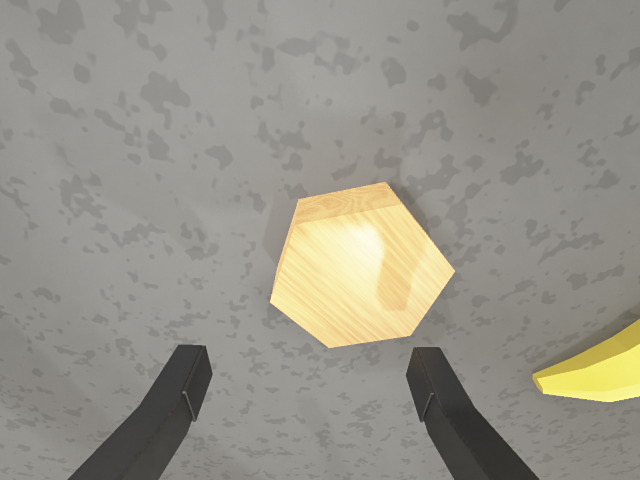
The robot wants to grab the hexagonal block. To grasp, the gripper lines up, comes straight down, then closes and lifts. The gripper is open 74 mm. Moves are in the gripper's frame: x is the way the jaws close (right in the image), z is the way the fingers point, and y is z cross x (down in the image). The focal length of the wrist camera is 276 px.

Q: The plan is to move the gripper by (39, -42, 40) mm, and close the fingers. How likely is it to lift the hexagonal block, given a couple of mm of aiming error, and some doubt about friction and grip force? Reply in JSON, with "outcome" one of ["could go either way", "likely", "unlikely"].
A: {"outcome": "unlikely"}

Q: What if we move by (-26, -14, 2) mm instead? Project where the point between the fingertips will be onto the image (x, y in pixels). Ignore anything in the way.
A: (237, 328)

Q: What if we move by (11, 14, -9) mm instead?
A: (339, 406)

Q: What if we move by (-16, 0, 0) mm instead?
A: (265, 360)

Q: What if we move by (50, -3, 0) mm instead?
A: (444, 356)

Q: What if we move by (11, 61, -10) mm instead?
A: (333, 470)
